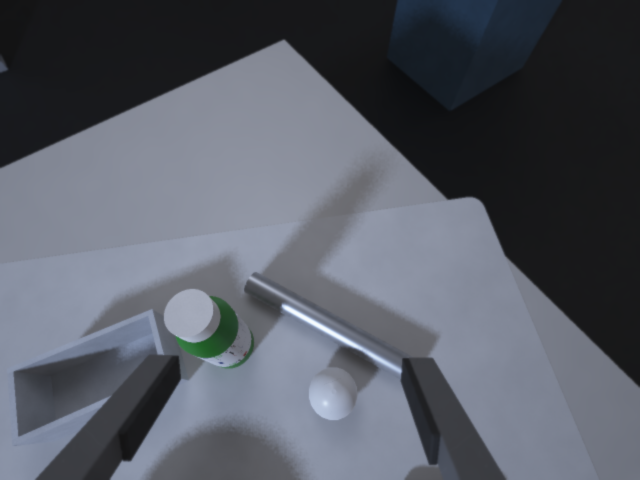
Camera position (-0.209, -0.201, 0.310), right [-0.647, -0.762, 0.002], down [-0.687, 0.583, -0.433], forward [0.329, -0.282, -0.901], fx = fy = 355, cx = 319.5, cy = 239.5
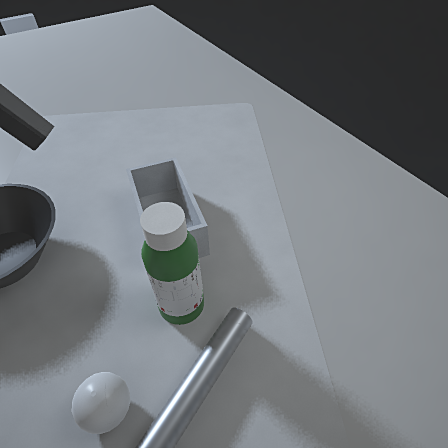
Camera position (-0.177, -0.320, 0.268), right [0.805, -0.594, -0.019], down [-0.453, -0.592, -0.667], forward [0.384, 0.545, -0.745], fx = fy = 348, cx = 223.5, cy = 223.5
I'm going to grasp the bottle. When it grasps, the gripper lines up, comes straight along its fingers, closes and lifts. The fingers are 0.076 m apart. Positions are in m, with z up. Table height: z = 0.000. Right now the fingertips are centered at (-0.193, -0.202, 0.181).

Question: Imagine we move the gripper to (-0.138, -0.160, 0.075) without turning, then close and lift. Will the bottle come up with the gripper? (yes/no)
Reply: no
